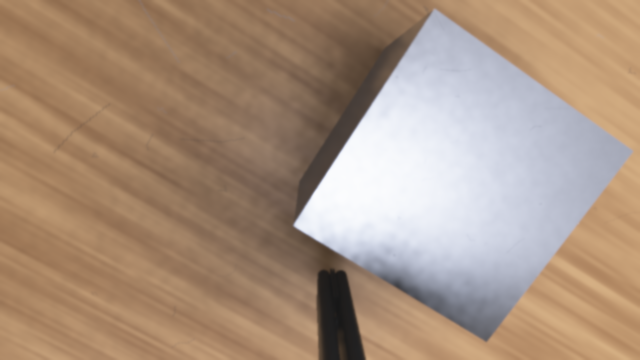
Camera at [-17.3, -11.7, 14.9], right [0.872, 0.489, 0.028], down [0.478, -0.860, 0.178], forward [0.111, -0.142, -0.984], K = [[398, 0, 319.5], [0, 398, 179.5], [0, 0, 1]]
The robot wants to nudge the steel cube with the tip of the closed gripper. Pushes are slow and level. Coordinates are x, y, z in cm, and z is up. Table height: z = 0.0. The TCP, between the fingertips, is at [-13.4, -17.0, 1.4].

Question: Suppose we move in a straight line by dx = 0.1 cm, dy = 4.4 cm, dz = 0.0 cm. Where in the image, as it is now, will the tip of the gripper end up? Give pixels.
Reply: [396, 185]

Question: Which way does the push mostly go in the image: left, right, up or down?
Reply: up

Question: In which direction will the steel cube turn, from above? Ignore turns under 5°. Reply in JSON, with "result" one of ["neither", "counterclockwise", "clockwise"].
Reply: {"result": "neither"}

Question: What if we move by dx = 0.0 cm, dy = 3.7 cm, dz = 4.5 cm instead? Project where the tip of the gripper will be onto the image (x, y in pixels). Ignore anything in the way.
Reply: [418, 244]

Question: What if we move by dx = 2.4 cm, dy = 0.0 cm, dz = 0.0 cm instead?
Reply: [388, 317]
